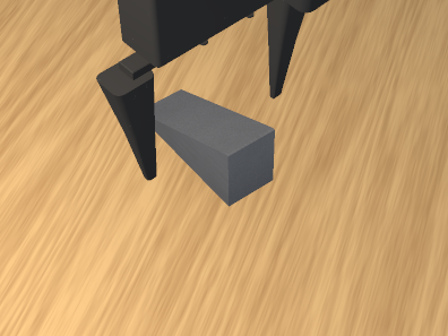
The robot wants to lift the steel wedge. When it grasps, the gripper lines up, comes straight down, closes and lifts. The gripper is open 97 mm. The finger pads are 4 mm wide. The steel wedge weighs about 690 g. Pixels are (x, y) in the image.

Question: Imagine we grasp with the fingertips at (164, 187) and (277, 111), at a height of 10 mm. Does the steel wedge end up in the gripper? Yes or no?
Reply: Yes
